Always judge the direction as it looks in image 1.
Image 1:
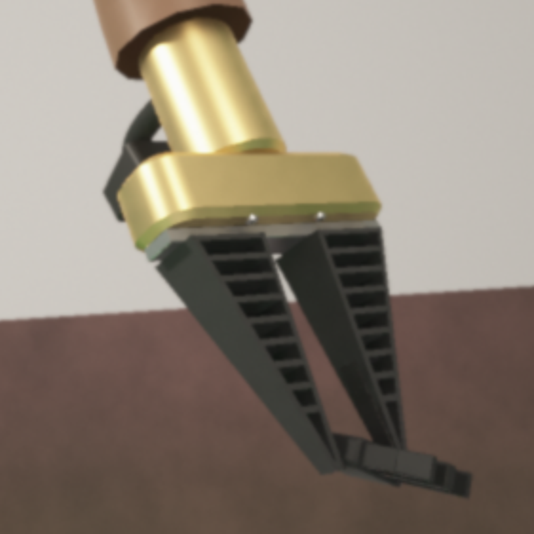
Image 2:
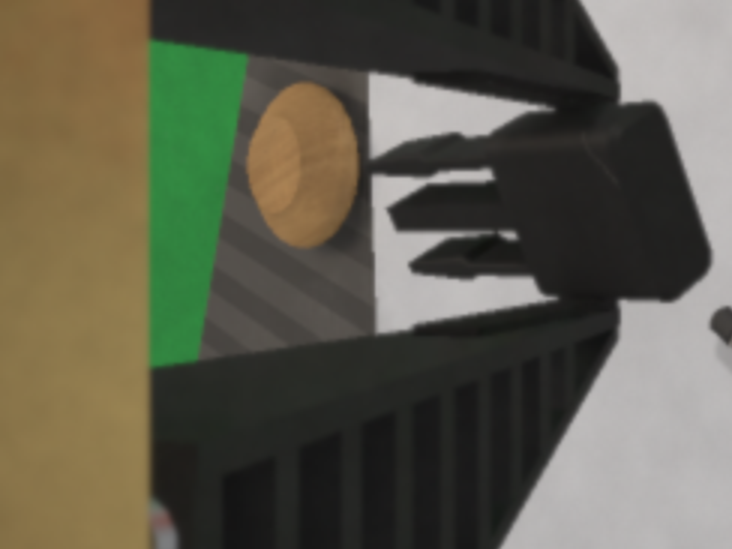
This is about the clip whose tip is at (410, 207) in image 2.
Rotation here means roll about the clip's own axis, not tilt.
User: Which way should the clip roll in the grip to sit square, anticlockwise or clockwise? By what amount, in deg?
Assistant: Anticlockwise, 26°

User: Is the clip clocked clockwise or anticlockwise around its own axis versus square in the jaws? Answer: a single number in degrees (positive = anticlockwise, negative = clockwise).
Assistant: -26
